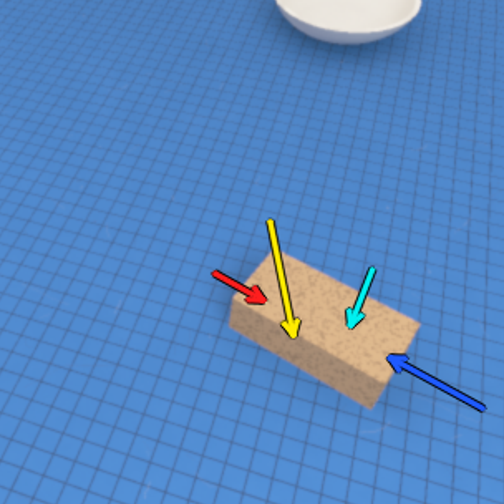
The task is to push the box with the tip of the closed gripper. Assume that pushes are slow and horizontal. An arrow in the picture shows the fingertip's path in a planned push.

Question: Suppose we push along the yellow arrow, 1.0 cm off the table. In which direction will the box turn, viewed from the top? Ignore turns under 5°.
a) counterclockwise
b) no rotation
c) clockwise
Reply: a
